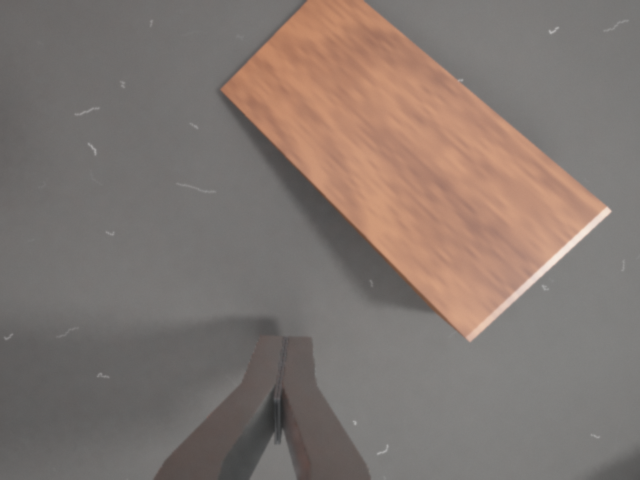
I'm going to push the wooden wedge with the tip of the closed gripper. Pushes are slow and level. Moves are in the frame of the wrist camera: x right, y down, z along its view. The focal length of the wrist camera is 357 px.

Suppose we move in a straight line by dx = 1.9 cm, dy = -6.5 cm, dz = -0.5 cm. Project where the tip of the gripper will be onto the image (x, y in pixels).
(338, 173)

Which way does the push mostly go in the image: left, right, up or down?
up

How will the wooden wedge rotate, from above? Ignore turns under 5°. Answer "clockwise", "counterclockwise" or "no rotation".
clockwise

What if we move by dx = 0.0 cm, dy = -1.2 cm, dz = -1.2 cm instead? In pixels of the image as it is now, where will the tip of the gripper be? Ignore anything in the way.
(282, 332)
